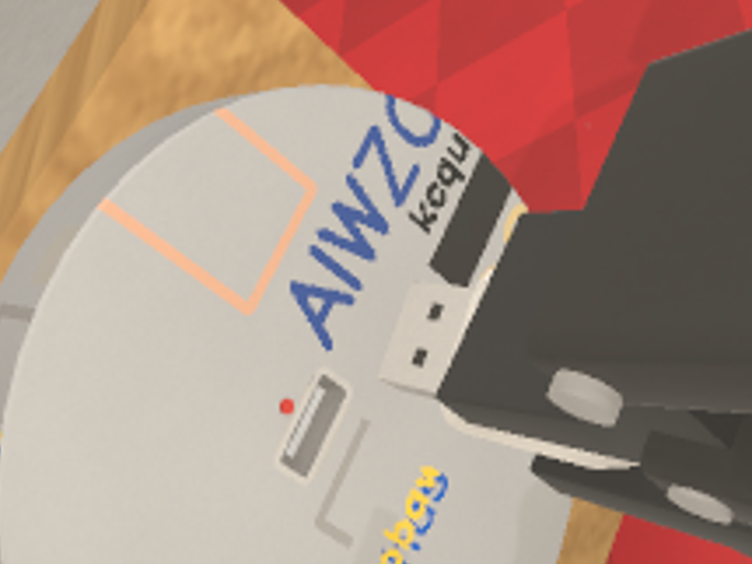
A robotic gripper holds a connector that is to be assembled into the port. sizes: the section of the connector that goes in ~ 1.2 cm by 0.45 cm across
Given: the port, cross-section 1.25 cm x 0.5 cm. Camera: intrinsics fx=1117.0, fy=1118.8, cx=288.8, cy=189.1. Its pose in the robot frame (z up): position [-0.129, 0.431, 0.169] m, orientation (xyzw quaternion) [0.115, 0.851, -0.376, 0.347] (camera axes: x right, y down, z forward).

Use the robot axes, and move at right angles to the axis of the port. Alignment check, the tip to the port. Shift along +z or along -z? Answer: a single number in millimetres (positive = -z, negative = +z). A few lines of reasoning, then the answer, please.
Move toward the bottom of the picture ≈ 12.6 mm, along [0.50, 0.80, -0.35]
Move to the far side ≈ 4.0 mm, along [-0.18, -0.29, -0.94]
z: 12.6 × -0.35 + 4.0 × -0.94 = -8.2 mm
So: 8.2

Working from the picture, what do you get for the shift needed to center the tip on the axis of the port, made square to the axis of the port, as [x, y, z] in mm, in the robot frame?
[5.5, 8.9, -8.1]

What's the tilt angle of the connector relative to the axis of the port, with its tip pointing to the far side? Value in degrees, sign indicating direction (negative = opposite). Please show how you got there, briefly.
Tip at [407, 335]
10 mm back along its center line: [469, 347]
If it were straight, that would be at [469, 343]
The difference has a component of 0.1 px to the near side
At about 6.7 px/mm, that's 0.1 / 6.7 = 0.0 mm
Its back end leans asin(0.0 / 10) = 0° that way
So: 0

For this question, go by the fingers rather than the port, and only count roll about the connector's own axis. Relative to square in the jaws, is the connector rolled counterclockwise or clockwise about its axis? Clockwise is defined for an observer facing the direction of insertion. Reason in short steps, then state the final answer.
Across its tip, its midline runs from [389, 385] to [424, 286]
Square in the fingers, that would run from [383, 381] to [429, 290]
So it's rolled about 9° counterclockwise
So: Counterclockwise

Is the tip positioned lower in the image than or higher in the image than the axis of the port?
Higher

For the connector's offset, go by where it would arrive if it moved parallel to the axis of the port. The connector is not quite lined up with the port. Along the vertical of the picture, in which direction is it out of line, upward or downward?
Upward

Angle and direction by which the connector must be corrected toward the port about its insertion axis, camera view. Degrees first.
9° clockwise

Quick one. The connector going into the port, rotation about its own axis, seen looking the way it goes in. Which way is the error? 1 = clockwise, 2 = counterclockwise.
2

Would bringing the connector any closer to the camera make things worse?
Yes

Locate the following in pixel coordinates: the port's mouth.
[314, 425]

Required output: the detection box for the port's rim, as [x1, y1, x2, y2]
[278, 372, 347, 479]

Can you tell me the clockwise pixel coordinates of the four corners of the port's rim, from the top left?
[322, 372], [347, 391], [305, 479], [278, 461]

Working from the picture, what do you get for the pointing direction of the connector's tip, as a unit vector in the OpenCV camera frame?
[-0.58, -0.02, 0.82]

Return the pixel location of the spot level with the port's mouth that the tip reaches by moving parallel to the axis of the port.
[307, 322]
